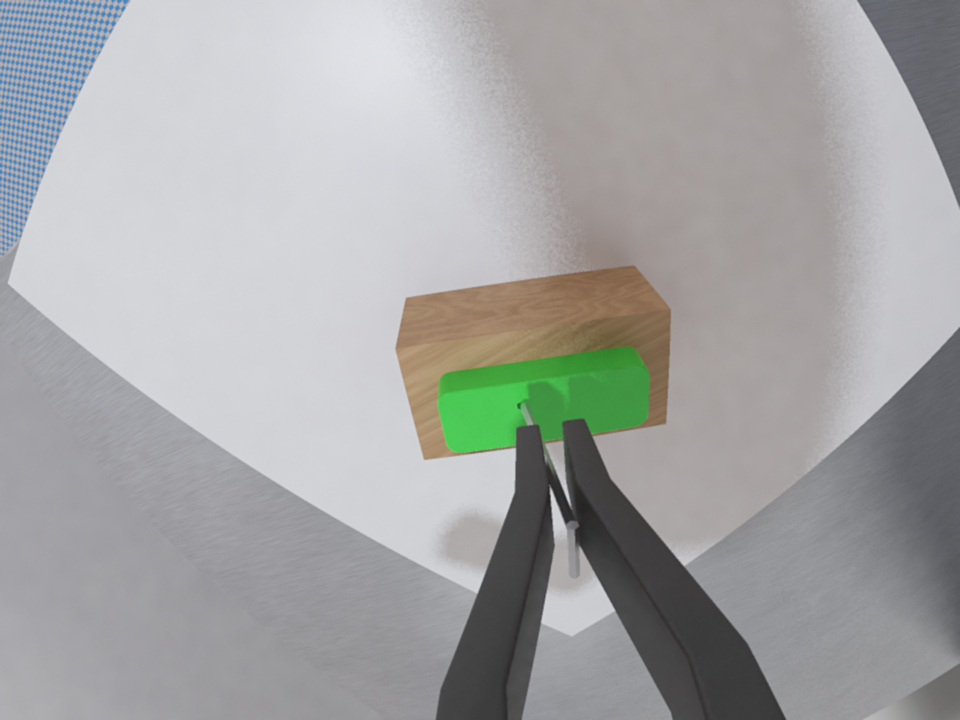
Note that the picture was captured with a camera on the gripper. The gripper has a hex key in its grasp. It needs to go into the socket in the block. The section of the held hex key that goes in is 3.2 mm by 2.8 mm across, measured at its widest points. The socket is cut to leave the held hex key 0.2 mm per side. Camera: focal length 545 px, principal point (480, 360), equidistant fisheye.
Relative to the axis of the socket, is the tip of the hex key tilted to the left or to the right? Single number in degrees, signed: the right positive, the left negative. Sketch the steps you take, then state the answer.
Tip at (524, 405)
50 mm back along its center line: (566, 512)
If it were straight, that would be at (544, 514)
The difference has a component of 21.7 px to the right
At about 3.87 px/mm, that's 21.7 / 3.87 = 5.6 mm
Its rear end leans asin(5.6 / 50) = 6° that way, so its tip points to the left
Answer: -6
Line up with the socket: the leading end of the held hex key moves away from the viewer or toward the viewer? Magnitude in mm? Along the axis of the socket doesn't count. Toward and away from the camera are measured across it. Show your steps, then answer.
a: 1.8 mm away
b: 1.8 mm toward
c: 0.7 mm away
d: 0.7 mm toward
Tip at (524, 405), socket at (521, 405)
Gap along the axis ≈ 3.0 mm
Pushed straight in, it lands at (523, 400)
Its miss has a component of 4.4 px toward the viewer
Scale that way ≈ 2.44 px/mm
Offset = 4.4 / 2.44 = 1.8 mm
Answer: a
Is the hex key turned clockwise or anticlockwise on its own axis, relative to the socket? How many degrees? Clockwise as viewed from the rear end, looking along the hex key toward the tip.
Hard to tell from this view: probably between 6 degrees clockwise and 24 degrees anticlockwise. A closer look or another angle would help.
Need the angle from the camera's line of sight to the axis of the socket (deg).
35
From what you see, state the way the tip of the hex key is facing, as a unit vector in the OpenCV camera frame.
[-0.15, -0.49, 0.86]
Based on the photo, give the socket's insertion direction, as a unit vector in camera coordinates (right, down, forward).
[-0.04, -0.49, 0.87]
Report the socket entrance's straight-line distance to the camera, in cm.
18.4 cm
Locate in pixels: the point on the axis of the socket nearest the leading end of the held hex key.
(522, 410)
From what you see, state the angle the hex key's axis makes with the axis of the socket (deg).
7
